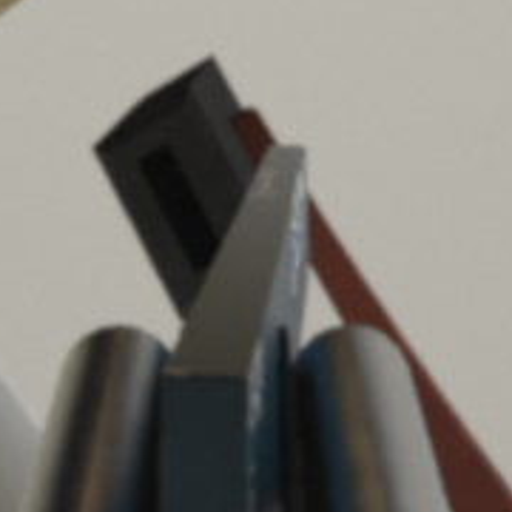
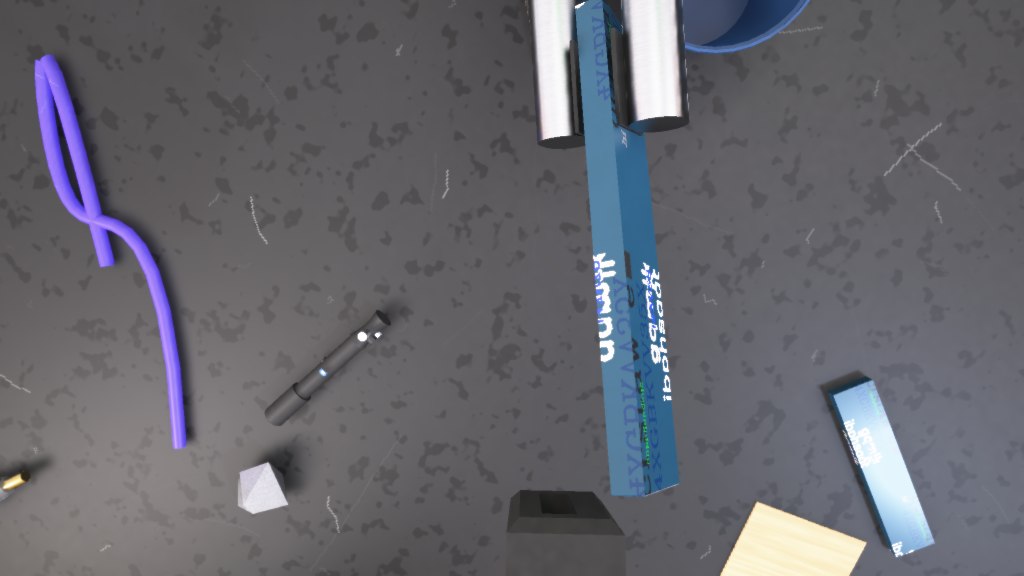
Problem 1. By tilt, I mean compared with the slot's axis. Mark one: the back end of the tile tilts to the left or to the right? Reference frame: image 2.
left

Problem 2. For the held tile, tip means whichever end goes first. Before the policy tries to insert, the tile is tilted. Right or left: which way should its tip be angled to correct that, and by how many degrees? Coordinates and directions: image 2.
Left, 4 degrees

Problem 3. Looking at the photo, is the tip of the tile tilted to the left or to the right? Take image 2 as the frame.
To the right.

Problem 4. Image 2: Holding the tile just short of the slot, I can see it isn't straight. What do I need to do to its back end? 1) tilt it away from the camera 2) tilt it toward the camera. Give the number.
2

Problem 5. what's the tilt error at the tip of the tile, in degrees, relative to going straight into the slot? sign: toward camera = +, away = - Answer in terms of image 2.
+3°

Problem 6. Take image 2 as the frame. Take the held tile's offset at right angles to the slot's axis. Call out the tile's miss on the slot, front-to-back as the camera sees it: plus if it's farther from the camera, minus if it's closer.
-6.1 mm

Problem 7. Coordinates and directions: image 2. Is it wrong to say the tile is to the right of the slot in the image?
No

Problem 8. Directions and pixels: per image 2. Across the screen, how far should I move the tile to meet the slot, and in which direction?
15.8 mm to the left
